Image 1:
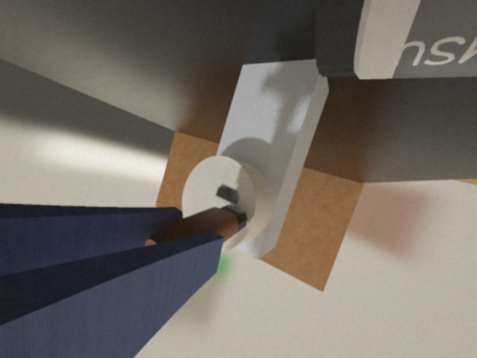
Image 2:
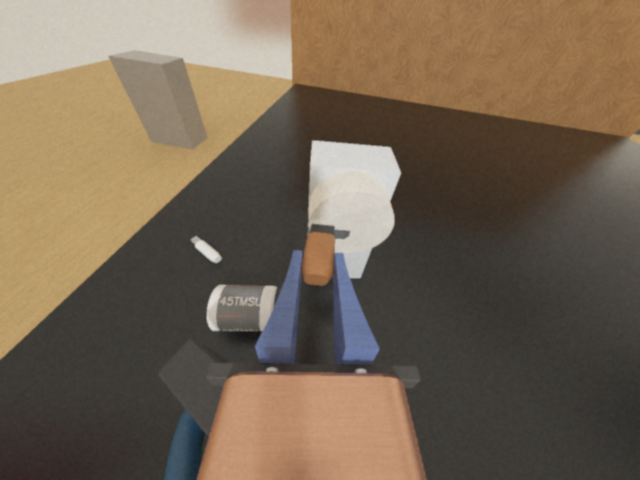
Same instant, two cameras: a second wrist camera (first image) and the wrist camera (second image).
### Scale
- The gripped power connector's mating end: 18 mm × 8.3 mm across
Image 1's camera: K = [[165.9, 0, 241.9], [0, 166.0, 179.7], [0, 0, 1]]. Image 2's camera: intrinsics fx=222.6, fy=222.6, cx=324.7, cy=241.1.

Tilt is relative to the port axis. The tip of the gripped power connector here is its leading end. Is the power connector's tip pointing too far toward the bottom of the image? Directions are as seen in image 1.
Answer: No

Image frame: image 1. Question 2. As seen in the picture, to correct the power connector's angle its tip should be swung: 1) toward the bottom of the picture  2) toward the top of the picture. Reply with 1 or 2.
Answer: 1

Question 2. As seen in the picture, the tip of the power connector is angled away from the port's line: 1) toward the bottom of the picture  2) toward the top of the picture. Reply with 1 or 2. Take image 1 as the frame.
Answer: 2

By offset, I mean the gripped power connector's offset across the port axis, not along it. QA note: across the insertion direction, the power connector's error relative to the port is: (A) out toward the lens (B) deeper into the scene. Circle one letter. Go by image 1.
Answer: A

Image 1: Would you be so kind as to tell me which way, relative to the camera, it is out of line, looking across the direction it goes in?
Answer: Toward the camera

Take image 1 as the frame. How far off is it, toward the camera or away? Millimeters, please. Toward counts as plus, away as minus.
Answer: +7.6 mm

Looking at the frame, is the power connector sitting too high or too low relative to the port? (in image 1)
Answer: Too low

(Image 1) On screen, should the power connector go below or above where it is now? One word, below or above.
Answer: above
